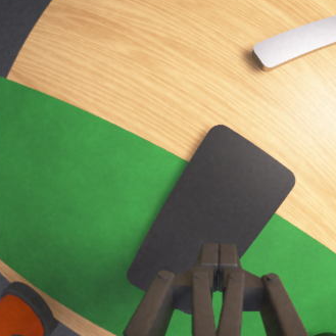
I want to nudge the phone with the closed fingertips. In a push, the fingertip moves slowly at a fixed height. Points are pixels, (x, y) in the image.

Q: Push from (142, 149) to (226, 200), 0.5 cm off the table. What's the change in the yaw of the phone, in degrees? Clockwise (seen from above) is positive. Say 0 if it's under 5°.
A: 28
